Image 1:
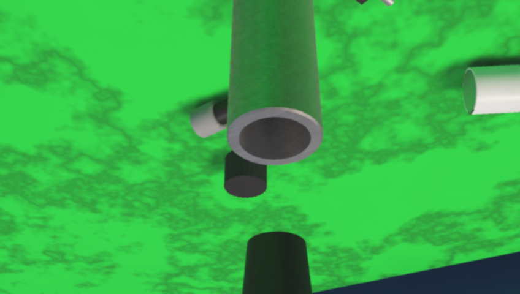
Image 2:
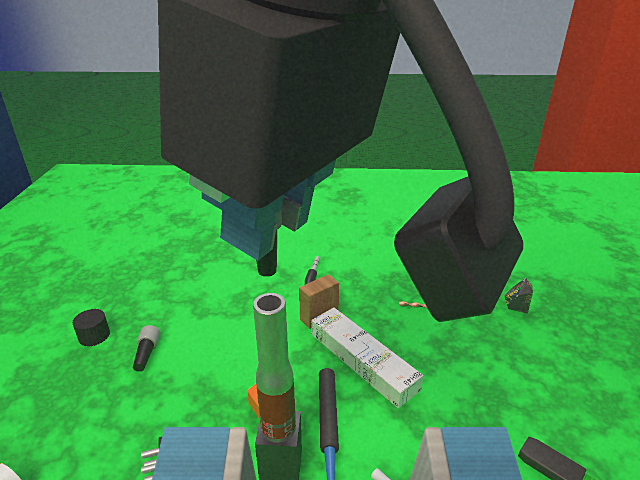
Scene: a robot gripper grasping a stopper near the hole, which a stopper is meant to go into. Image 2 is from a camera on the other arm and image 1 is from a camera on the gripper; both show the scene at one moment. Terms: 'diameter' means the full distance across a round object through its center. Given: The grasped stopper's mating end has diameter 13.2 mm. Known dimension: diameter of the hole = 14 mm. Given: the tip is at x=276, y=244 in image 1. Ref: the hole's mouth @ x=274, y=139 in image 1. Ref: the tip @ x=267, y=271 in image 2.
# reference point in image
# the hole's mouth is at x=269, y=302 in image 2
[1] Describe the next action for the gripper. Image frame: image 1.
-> It's lined up and straight, so slide it straight in.
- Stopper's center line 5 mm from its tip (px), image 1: x=276, y=272
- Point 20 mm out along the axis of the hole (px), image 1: x=276, y=232
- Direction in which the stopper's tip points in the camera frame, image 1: [0.01, -0.81, 0.58]
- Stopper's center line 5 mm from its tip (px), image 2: x=266, y=263
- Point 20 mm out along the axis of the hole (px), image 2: x=267, y=274
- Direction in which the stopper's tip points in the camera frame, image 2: [0.00, 0.85, 0.52]
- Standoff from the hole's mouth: 22.5 mm
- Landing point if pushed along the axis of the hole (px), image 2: x=269, y=303
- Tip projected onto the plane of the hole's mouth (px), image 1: x=274, y=138
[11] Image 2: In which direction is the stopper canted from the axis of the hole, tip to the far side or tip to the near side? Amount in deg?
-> 0 degrees
